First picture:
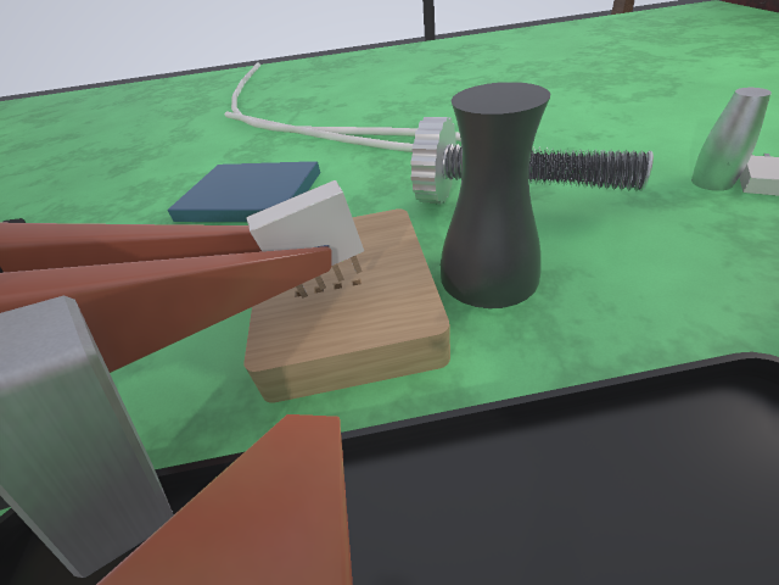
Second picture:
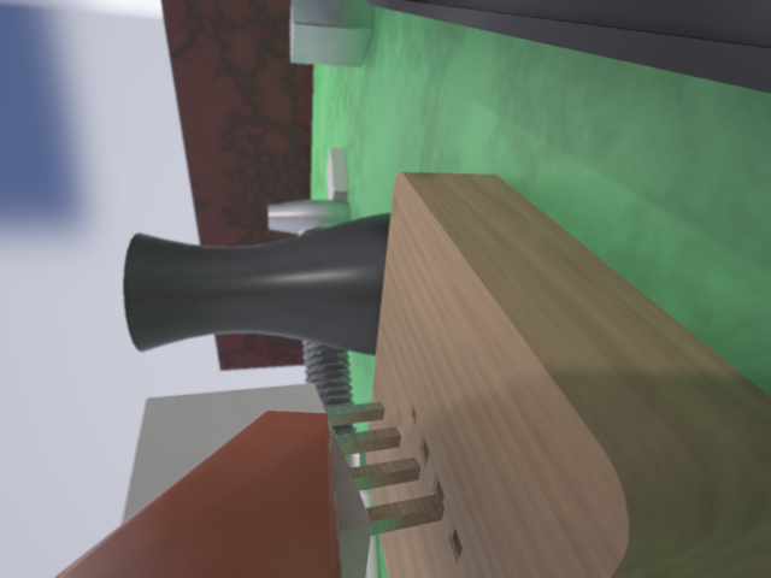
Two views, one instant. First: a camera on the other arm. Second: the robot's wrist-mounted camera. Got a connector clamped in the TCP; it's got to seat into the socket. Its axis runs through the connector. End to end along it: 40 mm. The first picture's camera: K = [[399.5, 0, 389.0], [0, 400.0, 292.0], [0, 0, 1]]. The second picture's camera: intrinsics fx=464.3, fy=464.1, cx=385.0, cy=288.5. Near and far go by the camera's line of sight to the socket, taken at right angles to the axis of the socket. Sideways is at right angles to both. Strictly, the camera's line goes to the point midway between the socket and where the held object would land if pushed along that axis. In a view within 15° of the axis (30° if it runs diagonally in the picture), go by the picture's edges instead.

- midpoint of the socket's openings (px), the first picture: [328, 287]
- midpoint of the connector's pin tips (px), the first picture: [331, 283]
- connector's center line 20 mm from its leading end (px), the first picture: [314, 247]
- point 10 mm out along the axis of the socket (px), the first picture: [322, 268]
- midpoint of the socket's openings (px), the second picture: [430, 470]
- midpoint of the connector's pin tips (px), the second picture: [406, 452]
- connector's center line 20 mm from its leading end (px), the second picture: [282, 471]
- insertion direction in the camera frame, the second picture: [0.97, -0.03, 0.22]
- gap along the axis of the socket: 3.8 mm
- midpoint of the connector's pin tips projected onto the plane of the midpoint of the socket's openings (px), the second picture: [429, 449]
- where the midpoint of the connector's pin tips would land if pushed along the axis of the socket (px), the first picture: [333, 290]
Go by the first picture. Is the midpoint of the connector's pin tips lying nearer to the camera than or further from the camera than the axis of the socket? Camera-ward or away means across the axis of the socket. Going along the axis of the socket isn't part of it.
nearer
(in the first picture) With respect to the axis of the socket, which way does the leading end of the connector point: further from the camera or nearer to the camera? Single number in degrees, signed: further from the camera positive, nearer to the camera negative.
4
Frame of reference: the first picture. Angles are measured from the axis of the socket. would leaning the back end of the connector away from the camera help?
yes
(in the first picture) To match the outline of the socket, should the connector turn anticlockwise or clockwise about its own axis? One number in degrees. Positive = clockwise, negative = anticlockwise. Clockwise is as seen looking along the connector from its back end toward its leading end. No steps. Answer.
12
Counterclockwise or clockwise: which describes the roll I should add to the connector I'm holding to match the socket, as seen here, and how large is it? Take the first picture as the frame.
Clockwise, 12°.
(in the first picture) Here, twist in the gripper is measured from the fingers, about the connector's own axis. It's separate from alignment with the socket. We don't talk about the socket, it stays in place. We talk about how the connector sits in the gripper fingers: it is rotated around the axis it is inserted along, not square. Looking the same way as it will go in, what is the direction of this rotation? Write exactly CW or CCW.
CW
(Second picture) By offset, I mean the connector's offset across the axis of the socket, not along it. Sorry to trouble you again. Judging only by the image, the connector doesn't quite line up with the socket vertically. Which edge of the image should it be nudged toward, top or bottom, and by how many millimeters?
Bottom, 3.2 mm
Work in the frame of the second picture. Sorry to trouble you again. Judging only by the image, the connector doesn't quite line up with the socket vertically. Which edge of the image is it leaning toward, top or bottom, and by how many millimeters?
Top, 3.2 mm
